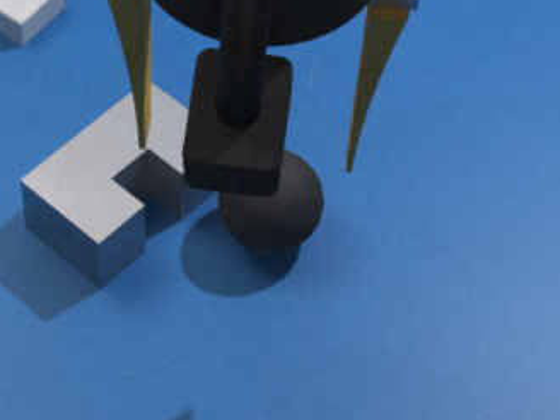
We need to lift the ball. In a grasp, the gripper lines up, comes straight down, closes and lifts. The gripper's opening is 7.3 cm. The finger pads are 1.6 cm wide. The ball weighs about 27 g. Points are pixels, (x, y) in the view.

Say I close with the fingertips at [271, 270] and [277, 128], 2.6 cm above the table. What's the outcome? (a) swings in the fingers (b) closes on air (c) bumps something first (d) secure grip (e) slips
d
